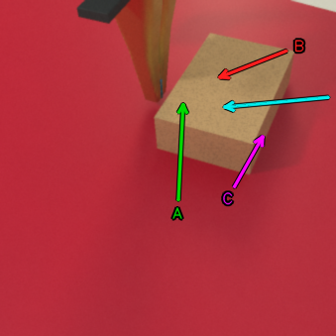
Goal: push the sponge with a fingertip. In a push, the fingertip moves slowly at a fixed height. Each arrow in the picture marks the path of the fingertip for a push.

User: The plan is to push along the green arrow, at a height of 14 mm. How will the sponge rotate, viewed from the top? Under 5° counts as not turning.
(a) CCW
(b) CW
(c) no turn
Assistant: b
